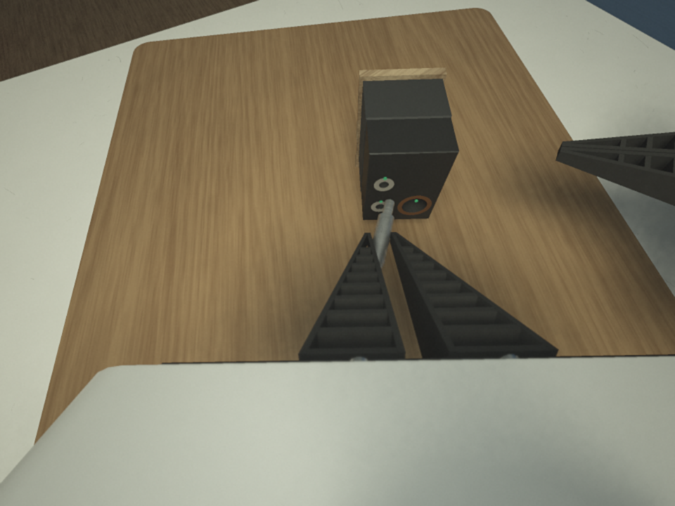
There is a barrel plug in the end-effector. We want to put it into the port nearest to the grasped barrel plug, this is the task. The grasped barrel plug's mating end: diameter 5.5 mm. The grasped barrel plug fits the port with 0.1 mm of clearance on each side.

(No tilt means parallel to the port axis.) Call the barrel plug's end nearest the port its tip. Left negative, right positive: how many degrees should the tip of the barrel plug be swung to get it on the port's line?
-15°
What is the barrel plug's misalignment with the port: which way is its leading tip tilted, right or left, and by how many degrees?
Right, 15 degrees
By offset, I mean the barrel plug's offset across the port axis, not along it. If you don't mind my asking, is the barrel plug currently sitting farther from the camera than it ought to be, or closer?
farther
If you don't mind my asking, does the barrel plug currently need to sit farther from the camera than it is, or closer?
closer
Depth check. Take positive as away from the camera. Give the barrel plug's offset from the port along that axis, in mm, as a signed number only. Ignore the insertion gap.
+1
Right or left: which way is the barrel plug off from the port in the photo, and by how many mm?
Right, 2 mm
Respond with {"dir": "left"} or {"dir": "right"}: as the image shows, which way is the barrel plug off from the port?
{"dir": "right"}
